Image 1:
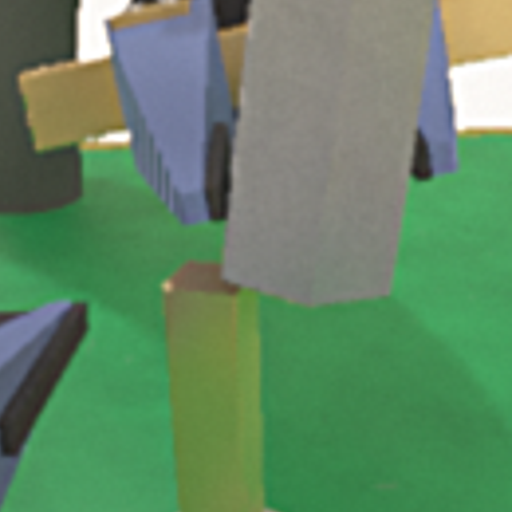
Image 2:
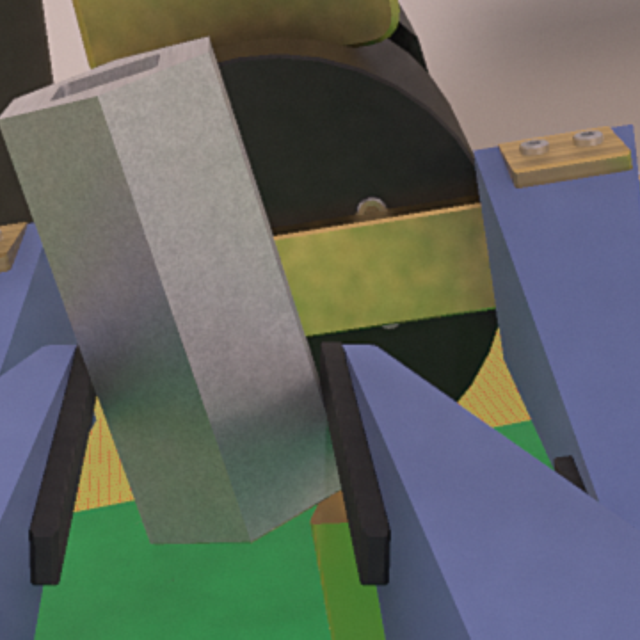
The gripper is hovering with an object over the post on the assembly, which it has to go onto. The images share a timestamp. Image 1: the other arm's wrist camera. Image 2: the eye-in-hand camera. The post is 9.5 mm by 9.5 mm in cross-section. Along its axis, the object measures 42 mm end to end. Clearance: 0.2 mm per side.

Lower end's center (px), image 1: [303, 272]
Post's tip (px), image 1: [211, 277]
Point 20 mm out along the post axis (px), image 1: [205, 116]
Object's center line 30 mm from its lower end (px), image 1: [337, 20]
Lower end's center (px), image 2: [248, 491]
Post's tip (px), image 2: [367, 499]
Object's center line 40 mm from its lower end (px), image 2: [114, 100]
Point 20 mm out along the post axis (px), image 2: [332, 297]
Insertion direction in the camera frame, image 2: [0.18, 0.97, 0.19]
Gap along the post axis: 1.5 mm
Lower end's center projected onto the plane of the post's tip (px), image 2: [251, 505]
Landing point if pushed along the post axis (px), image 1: [303, 284]

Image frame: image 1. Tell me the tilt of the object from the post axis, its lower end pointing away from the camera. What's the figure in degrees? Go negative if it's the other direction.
-2

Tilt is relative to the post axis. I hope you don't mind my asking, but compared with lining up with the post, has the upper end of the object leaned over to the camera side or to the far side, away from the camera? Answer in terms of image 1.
Far side

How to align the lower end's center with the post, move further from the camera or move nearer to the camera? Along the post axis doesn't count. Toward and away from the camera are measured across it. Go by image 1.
Further

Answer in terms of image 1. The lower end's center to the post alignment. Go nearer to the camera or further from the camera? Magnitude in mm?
Further, 3.0 mm

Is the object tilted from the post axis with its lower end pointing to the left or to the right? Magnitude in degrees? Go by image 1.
Left, 7°

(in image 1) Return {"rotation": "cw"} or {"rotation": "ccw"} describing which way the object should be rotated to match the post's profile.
{"rotation": "cw"}
